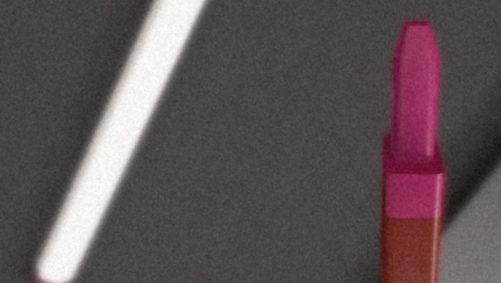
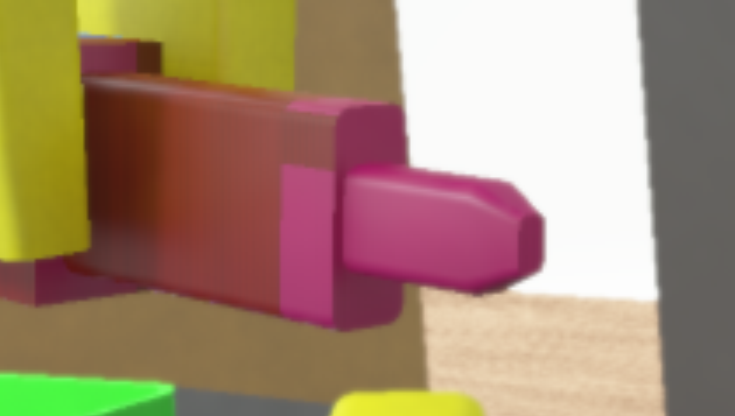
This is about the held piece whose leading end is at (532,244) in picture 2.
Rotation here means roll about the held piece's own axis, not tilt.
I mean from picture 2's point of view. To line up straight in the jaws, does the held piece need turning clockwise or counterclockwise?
Counterclockwise
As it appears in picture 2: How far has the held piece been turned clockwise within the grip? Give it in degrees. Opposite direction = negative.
3
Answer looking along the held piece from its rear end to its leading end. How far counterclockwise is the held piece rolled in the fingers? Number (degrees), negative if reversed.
3
